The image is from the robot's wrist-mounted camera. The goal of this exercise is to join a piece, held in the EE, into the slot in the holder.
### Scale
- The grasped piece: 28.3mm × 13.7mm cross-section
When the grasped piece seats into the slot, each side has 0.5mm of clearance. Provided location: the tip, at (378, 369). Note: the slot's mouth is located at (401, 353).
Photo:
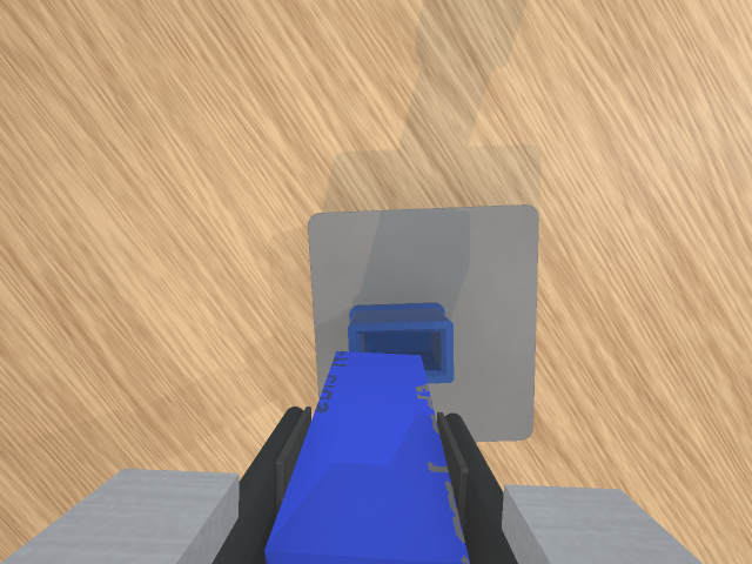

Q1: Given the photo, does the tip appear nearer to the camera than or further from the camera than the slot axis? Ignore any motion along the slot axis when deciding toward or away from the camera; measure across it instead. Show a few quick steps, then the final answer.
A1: Tip at (378, 369), slot at (401, 353)
Gap along the axis ≈ 5.3 mm
Pushed straight in, it lands at (378, 363)
Its miss has a component of 7.8 px further from the camera
Scale that way ≈ 2.66 px/mm
Offset = 7.8 / 2.66 = 2.9 mm
Final answer: Further

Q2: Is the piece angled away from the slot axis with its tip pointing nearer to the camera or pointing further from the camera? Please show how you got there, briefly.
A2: Tip at (378, 369)
50 mm back along its center line: (368, 530)
If it were straight, that would be at (375, 495)
The difference has a component of 37.6 px further from the camera
At about 5.35 px/mm, that's 37.6 / 5.35 = 7.0 mm
Its tail end leans asin(7.0 / 50) = 8° that way, so its tip points nearer to the camera
Final answer: Nearer

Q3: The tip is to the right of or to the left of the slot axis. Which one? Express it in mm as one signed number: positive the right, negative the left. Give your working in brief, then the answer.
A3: Tip at (378, 369), slot at (401, 353)
Gap along the axis ≈ 5.3 mm
Pushed straight in, it lands at (378, 363)
Its miss has a component of 23.8 px to the left
Scale that way ≈ 2.76 px/mm
Offset = 23.8 / 2.76 = 8.6 mm
Final answer: -8.6

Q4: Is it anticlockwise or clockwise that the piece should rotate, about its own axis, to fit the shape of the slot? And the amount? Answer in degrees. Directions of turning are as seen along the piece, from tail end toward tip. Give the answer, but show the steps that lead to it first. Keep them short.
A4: Across its tip, its midline runs from (339, 367) to (416, 371)
Matched to the slot, that would run from (339, 370) to (416, 369)
So it's rolled about 4° clockwise
Final answer: Anticlockwise, 4°

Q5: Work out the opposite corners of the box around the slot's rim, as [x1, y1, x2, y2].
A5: [359, 332, 442, 374]

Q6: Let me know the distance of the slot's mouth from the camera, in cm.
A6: 10.4 cm

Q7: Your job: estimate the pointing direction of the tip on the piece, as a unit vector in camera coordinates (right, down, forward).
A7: [0.03, -0.25, 0.97]

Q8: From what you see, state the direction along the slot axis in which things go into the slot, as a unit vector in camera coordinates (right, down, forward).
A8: [0.01, -0.11, 0.99]
